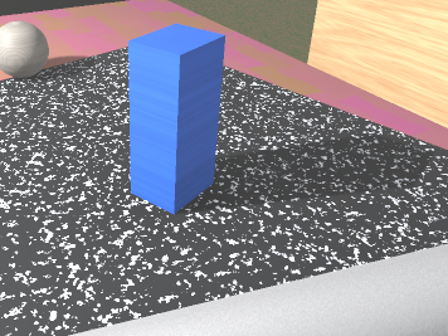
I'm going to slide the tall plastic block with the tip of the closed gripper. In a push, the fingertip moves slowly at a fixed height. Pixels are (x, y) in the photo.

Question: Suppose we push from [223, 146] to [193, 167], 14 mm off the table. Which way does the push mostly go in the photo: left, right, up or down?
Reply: left

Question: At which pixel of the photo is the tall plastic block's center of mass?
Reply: [175, 118]

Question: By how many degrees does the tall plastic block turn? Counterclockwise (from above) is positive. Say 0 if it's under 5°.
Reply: -32
